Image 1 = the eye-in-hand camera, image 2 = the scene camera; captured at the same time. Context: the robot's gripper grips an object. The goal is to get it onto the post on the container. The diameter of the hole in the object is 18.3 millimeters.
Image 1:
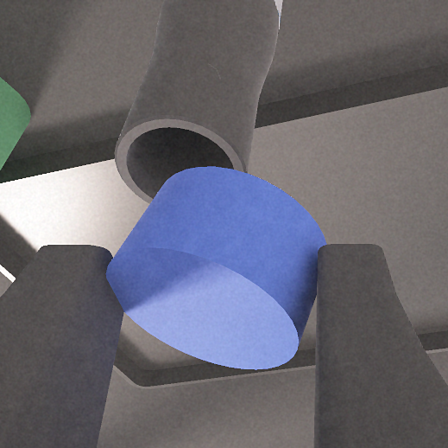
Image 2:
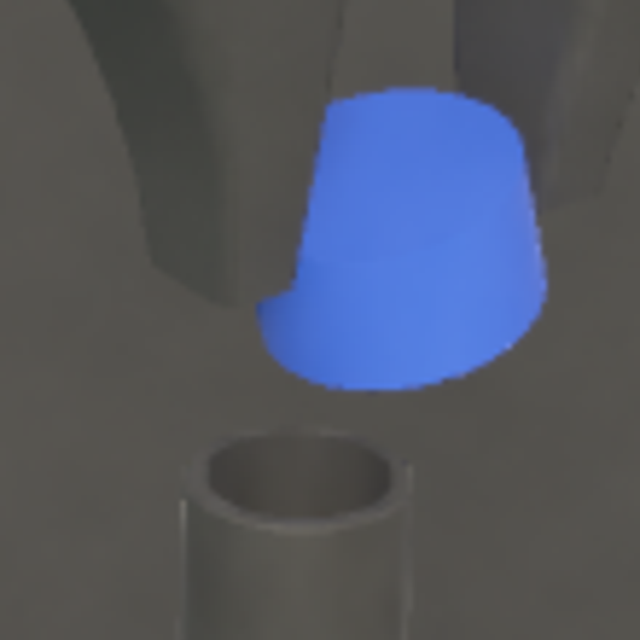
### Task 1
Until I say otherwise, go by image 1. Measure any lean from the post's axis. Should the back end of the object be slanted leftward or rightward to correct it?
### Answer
It should be slanted rightward.

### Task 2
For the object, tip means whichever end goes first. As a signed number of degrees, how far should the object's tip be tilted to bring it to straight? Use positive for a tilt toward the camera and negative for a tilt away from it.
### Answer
-6°

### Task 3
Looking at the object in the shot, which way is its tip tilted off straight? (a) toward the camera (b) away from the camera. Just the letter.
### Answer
a

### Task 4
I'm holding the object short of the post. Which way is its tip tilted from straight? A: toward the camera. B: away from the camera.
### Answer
A

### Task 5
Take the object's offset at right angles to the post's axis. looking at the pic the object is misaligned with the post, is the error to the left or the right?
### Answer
to the right

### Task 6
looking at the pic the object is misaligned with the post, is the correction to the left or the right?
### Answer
to the left

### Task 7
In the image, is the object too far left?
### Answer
No
